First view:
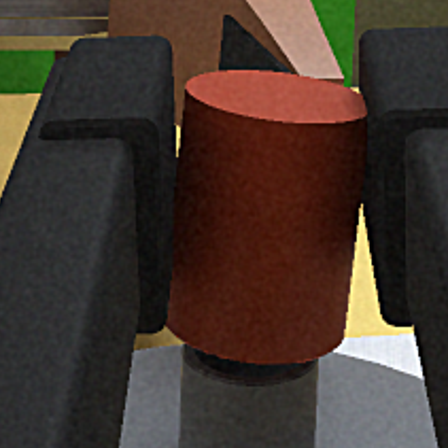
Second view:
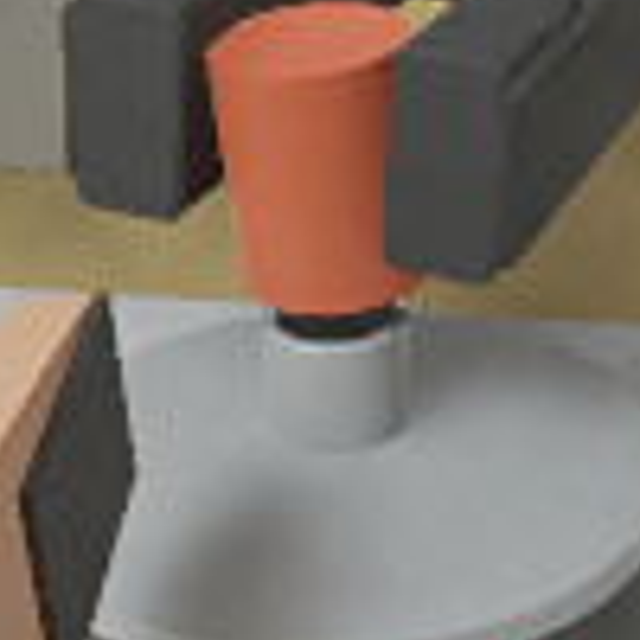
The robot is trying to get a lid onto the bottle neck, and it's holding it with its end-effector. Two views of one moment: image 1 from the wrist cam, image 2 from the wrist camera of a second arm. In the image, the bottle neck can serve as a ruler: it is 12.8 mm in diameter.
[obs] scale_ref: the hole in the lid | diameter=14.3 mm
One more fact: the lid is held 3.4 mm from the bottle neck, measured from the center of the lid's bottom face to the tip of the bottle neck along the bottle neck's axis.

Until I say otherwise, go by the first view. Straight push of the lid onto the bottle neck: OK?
No. Tilt the lid's top 4.3° to the left and 3.0° nearer to the camera, pivoting on its bottom. Move the lid 1.8 mm further from the camera. Then guide it straight on.
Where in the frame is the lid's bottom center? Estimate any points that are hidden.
(252, 324)
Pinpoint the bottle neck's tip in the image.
(250, 349)
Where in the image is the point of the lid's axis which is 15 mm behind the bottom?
(271, 164)
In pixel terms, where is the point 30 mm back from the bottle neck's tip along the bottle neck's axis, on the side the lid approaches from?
(262, 34)
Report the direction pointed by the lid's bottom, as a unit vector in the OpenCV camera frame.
[-0.11, 0.99, 0.10]
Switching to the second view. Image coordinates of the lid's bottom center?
(340, 270)
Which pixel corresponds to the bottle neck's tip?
(334, 314)
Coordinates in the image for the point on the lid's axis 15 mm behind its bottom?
(317, 111)
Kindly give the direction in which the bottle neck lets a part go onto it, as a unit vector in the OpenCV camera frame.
[0.00, 0.90, 0.44]
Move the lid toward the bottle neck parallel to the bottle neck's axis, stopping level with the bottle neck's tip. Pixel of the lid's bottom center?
(341, 305)
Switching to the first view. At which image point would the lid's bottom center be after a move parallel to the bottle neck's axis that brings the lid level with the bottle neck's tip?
(251, 358)
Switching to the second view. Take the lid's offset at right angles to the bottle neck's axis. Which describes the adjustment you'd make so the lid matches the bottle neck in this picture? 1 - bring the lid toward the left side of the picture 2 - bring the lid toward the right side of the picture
1
